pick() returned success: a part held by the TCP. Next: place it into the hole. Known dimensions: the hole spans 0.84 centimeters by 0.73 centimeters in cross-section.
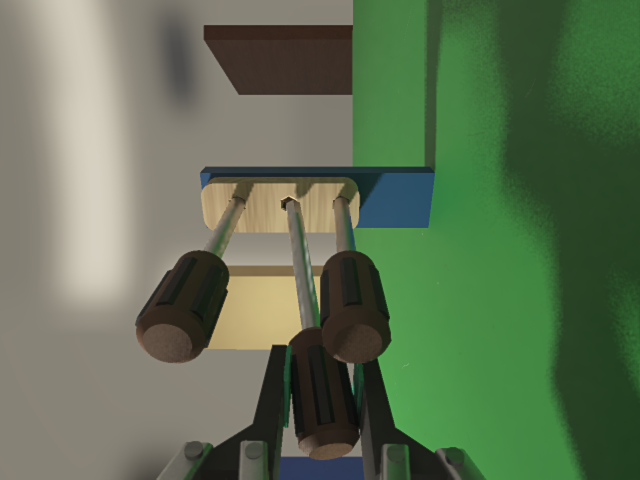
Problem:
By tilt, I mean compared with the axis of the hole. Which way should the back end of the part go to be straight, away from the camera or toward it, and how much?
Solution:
Toward the camera, 18 degrees.
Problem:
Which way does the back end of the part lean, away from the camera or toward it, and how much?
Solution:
Away from the camera, 18 degrees.
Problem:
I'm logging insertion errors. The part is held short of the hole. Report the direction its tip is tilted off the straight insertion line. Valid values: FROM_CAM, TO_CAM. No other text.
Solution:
TO_CAM
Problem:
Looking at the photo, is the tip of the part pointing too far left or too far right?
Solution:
It's pointing too far left.
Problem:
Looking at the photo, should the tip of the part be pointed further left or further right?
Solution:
It should be pointed further right.
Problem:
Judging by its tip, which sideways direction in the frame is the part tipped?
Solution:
Left
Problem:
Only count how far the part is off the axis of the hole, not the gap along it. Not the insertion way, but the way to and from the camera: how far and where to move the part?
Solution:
1 mm farther from the camera
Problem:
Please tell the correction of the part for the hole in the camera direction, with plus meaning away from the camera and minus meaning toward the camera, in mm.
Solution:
+1 mm
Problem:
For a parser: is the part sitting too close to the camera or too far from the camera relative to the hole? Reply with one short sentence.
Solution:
It is too close to the camera.
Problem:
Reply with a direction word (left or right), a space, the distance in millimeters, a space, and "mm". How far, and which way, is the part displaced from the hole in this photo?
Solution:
right 2 mm
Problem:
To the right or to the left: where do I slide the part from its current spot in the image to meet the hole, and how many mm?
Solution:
To the left, 2 mm
